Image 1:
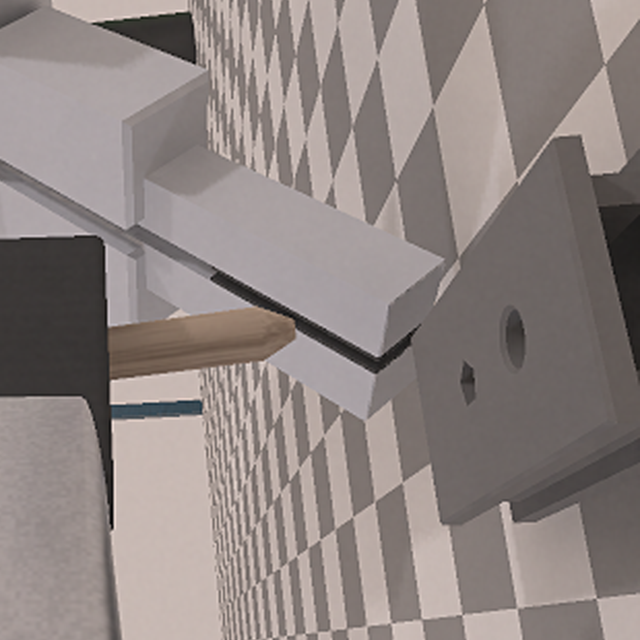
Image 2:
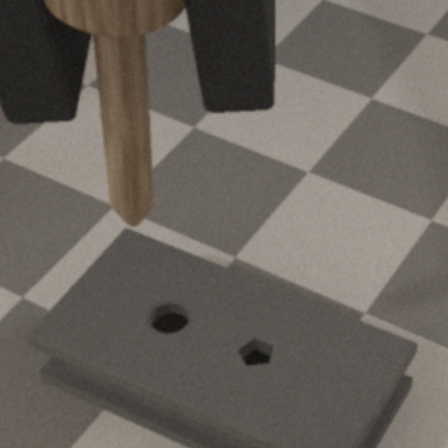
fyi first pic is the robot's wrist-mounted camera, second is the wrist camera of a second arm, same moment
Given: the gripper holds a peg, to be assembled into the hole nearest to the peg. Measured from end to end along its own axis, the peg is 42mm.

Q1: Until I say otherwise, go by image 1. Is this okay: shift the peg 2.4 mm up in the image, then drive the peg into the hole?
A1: Not yet. That move goes the wrong way. Swing the peg's rear end 4 degrees up in the image and 4 degrees toward the camera, pivoting on its tip. Move the peg 2.4 mm down in the image. Then slide it straight in.
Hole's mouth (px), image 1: [511, 339]
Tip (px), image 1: [294, 329]
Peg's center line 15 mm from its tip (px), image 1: [139, 349]
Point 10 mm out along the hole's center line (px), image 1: [399, 347]
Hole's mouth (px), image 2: [169, 316]
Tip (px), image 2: [133, 221]
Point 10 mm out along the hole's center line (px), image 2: [160, 266]
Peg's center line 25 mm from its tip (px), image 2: [120, 45]
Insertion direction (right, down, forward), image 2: [-0.03, 0.59, 0.81]
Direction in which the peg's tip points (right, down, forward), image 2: [-0.11, 0.58, 0.80]
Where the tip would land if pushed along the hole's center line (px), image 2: [153, 323]
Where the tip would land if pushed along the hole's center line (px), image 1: [511, 313]
